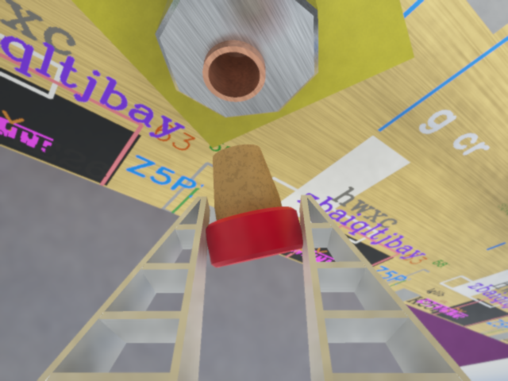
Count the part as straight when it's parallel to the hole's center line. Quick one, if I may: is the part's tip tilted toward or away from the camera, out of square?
Toward
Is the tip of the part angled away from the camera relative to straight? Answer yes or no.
no
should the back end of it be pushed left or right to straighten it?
left
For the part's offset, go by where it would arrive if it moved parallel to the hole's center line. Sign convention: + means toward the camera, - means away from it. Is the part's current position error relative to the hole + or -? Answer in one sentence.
The error is +.
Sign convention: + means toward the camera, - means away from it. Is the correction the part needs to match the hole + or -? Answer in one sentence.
The correction is -.
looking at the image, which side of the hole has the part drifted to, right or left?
right
